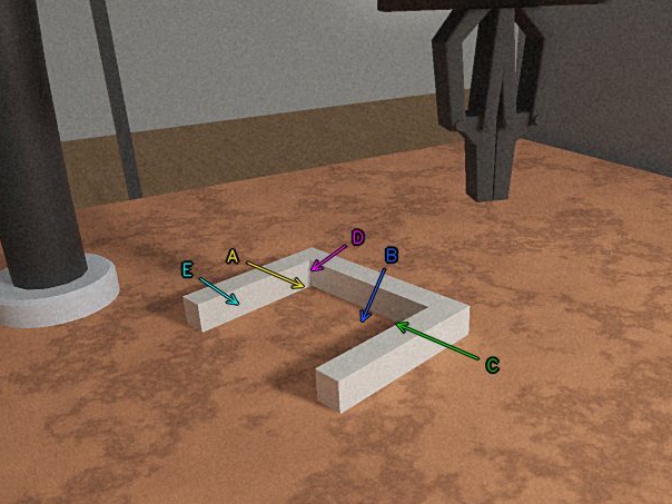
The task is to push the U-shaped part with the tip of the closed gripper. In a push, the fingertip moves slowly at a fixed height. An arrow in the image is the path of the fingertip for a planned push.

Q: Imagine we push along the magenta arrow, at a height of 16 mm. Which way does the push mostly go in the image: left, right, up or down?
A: left

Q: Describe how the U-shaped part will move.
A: It slides, and turns counterclockwise by about 15° (seen from above).
